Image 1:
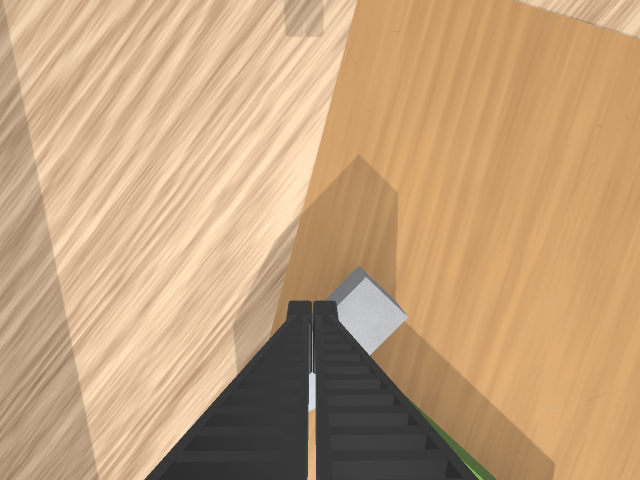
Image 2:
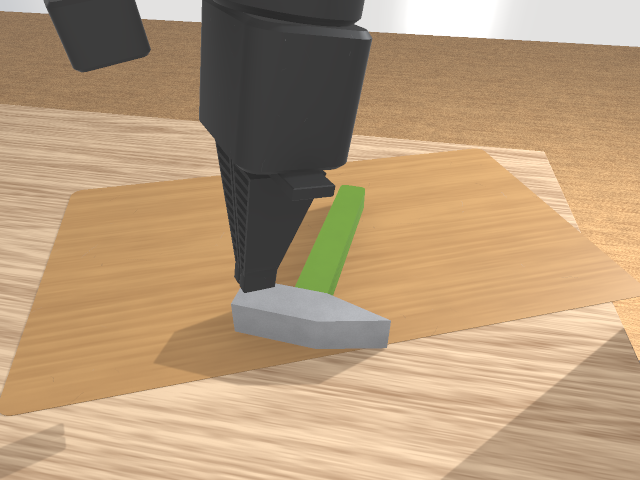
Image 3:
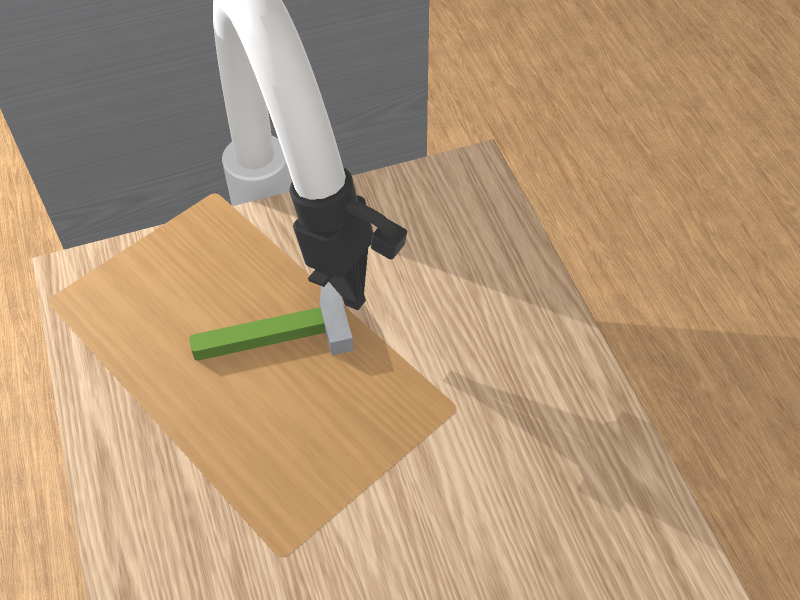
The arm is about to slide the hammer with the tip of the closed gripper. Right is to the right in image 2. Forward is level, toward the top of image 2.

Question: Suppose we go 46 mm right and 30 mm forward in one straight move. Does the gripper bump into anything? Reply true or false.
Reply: false
